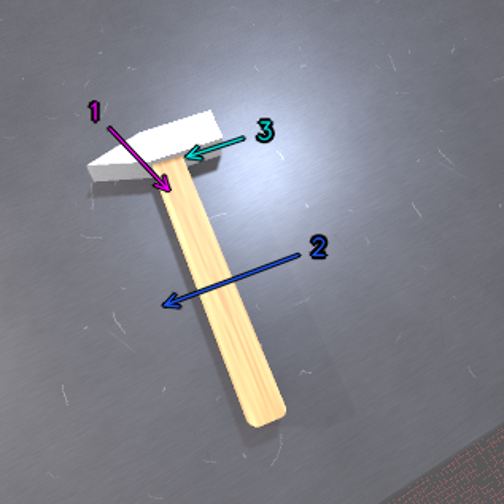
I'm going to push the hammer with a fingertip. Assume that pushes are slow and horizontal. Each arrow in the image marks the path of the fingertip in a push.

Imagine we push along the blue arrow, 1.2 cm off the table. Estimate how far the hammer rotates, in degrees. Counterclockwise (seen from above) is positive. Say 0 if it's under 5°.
-25
